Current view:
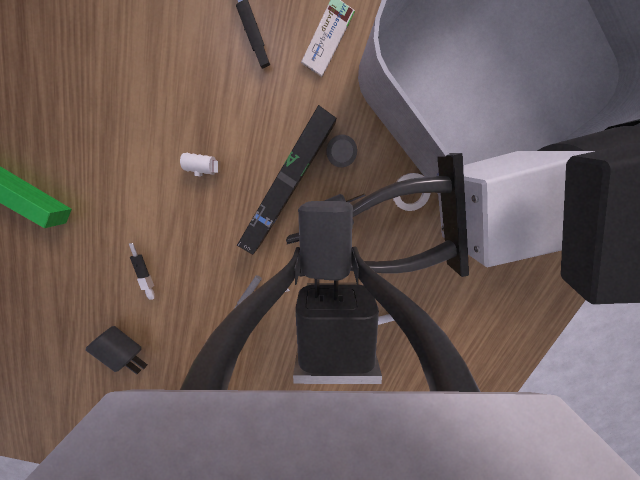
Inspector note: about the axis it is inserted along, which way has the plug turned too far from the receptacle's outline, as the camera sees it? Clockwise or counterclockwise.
clockwise
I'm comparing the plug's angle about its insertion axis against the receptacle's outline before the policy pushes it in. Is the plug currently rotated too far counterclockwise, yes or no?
No.
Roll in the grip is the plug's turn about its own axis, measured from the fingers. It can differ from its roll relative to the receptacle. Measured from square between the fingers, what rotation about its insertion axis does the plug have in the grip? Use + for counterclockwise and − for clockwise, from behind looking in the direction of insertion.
-13°
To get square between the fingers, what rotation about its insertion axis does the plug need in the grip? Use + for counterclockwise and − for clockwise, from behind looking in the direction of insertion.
13°
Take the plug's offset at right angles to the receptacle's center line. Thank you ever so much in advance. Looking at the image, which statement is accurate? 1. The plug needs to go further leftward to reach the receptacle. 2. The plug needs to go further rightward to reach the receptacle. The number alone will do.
2
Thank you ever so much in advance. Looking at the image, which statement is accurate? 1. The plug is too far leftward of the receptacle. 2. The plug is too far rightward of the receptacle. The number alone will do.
1
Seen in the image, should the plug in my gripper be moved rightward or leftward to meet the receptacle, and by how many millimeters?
Rightward, 2.9 mm
